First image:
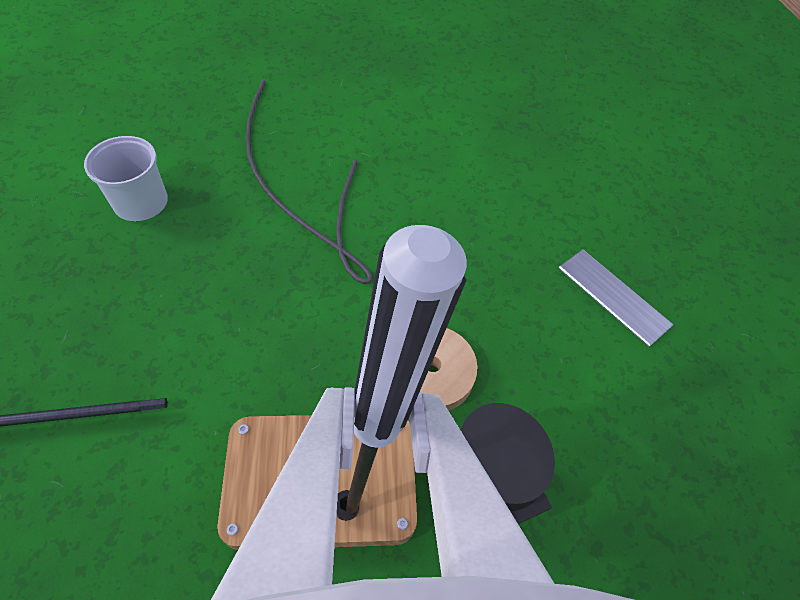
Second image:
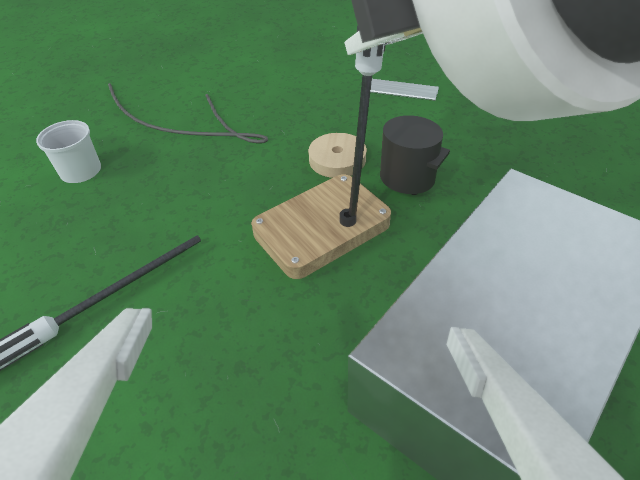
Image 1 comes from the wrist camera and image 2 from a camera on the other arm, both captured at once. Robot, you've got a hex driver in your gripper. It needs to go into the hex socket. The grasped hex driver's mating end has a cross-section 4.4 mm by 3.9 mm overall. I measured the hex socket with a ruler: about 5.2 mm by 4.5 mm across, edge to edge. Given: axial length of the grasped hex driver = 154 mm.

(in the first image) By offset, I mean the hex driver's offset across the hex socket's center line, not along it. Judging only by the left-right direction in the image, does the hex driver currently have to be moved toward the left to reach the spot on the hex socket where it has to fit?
Yes
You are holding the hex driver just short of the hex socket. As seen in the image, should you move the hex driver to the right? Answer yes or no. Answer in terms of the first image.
No
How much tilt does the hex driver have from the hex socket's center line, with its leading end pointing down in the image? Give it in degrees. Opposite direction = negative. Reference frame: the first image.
0
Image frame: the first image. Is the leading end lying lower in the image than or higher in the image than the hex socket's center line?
lower
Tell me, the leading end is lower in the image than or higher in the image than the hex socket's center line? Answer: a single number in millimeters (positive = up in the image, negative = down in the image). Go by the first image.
-2
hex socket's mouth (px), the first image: [346, 503]
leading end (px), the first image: [351, 508]
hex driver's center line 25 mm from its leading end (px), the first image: [356, 490]
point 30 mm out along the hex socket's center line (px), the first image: [343, 481]
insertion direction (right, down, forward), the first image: [-0.05, 0.54, 0.84]
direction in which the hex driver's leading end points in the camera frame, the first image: [-0.14, 0.54, 0.83]
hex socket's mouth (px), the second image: [348, 214]
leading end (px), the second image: [352, 214]
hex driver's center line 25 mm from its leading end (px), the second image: [356, 178]
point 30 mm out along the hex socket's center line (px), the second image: [348, 173]
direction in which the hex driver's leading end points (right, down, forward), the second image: [-0.03, 0.71, 0.70]
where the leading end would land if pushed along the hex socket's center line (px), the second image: [352, 214]
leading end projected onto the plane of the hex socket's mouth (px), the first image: [351, 508]
